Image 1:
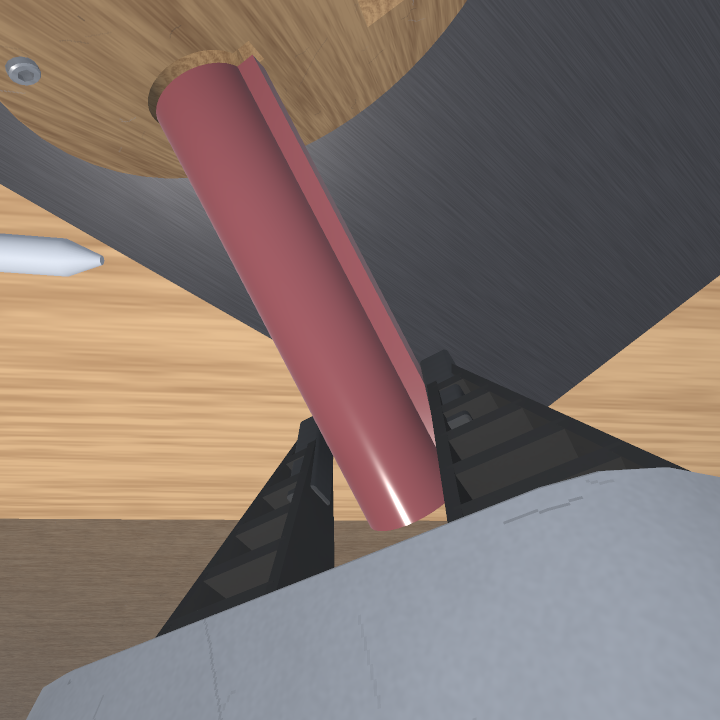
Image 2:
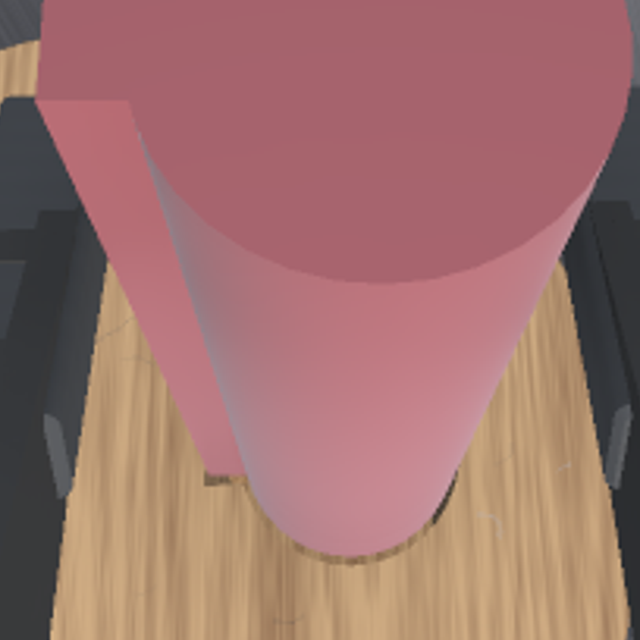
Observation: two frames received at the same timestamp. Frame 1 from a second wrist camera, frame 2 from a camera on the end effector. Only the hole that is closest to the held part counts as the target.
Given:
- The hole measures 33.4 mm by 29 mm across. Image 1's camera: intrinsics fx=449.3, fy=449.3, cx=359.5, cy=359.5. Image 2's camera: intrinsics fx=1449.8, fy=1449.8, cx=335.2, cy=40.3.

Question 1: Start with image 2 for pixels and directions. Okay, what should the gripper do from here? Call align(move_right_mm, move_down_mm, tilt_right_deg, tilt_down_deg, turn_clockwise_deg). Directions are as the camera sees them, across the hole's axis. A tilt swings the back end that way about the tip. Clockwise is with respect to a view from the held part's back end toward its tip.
align(0.0, -0.1, 0, 0, 0)
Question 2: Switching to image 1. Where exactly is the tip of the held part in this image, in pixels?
(206,103)
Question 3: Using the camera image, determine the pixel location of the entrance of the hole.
(201,94)
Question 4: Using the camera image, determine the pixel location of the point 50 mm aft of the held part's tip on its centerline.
(291,266)
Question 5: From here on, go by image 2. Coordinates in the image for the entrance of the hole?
(349,448)
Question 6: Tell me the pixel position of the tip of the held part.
(349,445)
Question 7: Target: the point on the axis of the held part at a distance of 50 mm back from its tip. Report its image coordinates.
(355,353)
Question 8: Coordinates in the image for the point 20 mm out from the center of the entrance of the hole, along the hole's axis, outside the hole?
(351,418)
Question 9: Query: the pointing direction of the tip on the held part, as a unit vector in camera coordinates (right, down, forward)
[0.00, 0.43, 0.90]
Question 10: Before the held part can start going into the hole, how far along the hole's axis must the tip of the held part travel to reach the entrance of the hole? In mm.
2.8 mm
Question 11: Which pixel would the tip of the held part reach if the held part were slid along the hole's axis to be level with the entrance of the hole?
(349,449)
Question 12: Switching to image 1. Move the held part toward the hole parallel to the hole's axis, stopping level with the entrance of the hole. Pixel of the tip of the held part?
(201,93)
